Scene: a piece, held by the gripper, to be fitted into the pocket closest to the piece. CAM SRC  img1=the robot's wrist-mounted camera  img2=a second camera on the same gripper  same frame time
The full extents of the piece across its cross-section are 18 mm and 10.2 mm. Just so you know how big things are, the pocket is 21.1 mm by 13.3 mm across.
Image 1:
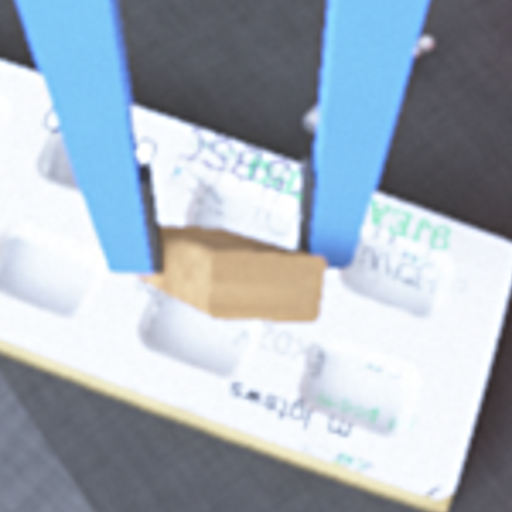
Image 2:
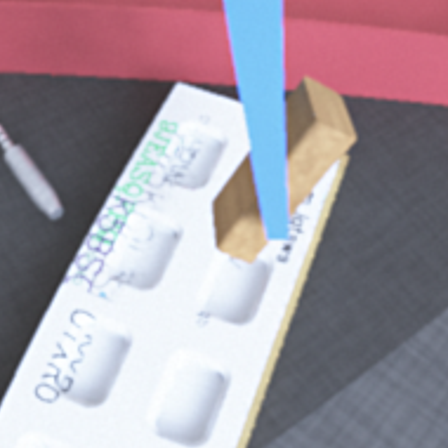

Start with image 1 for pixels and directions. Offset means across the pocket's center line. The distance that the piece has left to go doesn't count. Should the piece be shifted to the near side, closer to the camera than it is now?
Yes

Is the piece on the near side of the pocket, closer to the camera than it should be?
No

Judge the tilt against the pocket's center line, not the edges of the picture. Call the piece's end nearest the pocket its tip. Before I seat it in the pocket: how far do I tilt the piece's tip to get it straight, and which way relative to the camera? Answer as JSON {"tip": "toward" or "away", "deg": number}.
{"tip": "toward", "deg": 28}

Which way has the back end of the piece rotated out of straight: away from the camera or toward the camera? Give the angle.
Toward the camera, 28°

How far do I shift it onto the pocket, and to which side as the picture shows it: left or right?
5 mm to the right

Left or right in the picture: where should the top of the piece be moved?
Left

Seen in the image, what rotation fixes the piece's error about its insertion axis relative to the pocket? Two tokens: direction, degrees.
clockwise 21
